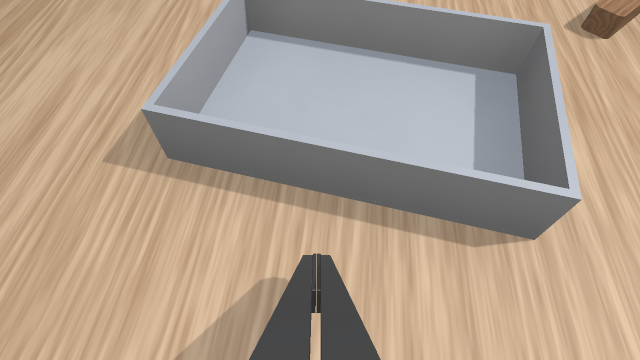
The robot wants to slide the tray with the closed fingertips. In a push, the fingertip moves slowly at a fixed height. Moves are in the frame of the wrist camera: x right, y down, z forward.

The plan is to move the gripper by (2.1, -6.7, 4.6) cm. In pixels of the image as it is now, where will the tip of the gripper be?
(357, 116)

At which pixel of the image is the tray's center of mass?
(363, 98)

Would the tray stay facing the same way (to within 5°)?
Yes
